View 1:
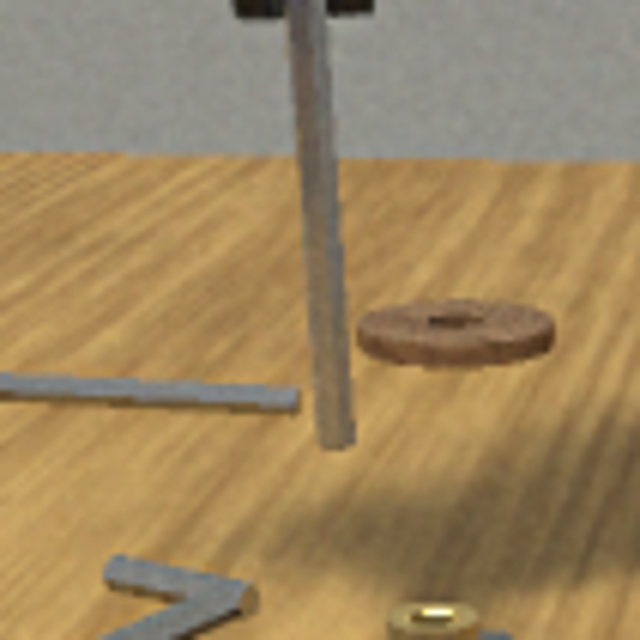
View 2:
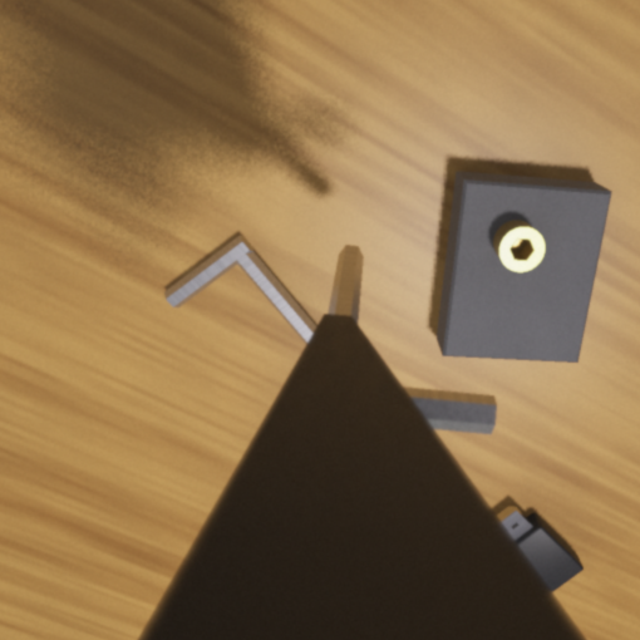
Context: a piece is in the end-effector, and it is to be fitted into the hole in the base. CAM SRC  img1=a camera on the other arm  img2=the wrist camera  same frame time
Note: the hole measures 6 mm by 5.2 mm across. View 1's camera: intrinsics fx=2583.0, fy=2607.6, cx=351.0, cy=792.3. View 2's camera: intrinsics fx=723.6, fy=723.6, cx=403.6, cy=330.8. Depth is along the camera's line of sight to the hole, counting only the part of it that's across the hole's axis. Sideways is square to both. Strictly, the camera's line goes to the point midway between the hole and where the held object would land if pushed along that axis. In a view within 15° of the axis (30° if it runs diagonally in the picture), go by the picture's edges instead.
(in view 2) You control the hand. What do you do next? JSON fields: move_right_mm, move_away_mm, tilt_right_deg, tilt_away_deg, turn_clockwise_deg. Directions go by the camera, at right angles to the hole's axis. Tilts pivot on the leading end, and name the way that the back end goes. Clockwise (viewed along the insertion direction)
{"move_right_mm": 36.5, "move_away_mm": 21.1, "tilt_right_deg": 4, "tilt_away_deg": 0, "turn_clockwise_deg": -2}
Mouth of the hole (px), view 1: [432, 616]
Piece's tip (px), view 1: [336, 447]
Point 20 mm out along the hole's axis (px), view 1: [432, 456]
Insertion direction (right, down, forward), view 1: [0.02, 0.92, 0.39]
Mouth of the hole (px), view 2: [522, 249]
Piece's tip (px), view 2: [351, 255]
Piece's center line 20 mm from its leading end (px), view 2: [347, 285]
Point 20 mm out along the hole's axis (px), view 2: [544, 274]
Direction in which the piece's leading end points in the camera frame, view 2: [-0.03, -0.41, 0.91]
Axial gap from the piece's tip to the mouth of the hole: 10.3 mm
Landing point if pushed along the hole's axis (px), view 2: [350, 243]
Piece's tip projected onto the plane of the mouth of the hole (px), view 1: [337, 520]
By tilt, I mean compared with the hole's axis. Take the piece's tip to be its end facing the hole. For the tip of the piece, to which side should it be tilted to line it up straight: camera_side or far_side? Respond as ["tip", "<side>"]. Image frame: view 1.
["tip", "far_side"]
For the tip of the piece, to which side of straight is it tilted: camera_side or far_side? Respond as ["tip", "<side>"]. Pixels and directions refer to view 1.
["tip", "camera_side"]
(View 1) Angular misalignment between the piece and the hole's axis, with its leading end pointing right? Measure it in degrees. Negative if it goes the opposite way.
3
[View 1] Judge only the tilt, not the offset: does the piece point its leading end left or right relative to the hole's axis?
Right
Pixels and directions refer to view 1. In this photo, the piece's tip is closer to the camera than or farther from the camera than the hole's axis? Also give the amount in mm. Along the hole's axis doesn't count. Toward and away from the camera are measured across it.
40.3 mm farther
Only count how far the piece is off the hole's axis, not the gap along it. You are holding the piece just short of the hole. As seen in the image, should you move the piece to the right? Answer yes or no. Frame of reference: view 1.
Yes
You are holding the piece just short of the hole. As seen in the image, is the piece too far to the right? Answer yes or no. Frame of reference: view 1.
No
